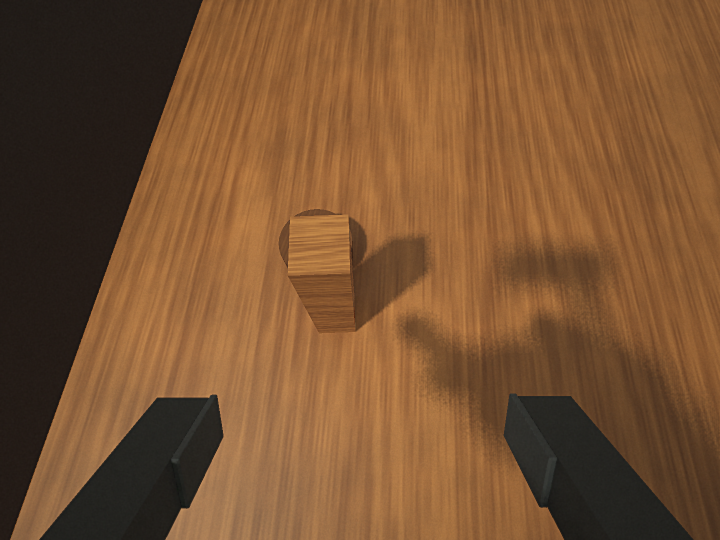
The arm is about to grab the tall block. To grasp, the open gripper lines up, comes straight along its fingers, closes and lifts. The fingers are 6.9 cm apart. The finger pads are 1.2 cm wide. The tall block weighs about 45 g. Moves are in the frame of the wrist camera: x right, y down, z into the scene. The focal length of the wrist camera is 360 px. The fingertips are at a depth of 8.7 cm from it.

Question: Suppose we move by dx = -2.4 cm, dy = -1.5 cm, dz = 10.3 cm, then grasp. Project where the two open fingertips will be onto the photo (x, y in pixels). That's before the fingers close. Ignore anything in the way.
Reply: (251, 307) and (381, 307)

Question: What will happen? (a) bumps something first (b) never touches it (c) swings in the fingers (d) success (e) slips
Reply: d

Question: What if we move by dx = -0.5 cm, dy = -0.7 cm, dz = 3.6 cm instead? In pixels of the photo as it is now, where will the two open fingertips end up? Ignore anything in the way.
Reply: (246, 353) and (447, 352)

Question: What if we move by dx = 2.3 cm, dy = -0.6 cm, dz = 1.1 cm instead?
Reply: (319, 375) and (571, 374)

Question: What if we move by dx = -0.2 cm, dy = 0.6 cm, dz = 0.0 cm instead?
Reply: (213, 441) and (498, 440)

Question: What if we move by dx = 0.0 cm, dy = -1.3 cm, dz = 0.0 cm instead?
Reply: (221, 360) and (505, 359)

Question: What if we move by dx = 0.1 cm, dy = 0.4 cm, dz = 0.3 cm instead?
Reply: (228, 427) and (504, 426)
